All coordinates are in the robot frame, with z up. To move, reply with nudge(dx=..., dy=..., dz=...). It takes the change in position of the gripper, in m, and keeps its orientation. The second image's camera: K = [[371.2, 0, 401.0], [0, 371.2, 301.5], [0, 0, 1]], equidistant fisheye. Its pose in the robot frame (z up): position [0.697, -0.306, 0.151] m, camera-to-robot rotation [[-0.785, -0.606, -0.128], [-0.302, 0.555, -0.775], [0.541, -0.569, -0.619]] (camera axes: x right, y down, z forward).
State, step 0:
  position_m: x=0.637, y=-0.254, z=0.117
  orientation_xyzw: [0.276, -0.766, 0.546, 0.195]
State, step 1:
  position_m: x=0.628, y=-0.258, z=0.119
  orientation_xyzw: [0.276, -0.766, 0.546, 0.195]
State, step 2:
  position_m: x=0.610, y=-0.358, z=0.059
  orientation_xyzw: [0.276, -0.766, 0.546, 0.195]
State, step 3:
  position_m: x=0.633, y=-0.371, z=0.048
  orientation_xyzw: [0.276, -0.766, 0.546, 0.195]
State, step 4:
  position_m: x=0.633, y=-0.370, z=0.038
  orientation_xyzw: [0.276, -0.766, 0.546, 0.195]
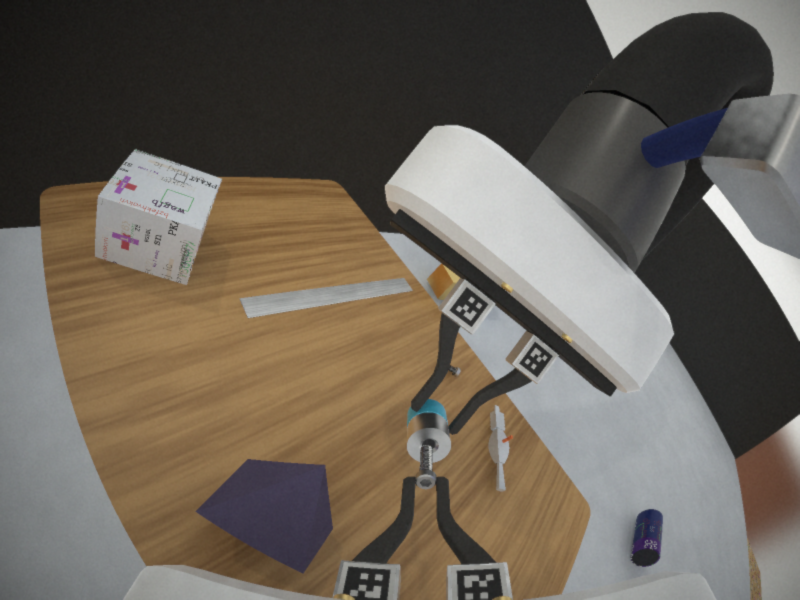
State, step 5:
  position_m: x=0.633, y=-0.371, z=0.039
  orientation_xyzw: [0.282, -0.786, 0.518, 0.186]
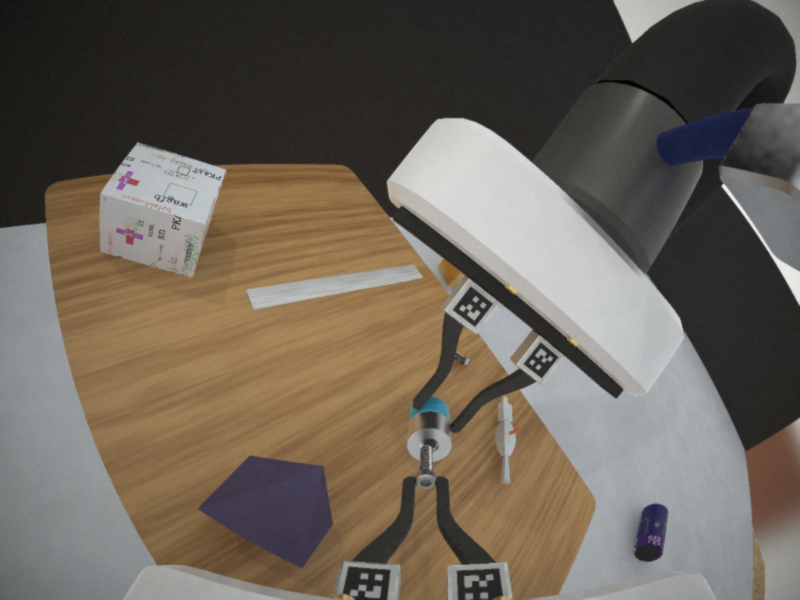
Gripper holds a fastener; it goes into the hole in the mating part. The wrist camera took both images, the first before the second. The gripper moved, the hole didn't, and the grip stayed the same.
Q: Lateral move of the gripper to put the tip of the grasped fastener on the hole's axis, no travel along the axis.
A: nudge(dx=-0.001, dy=0.000, dz=0.000)
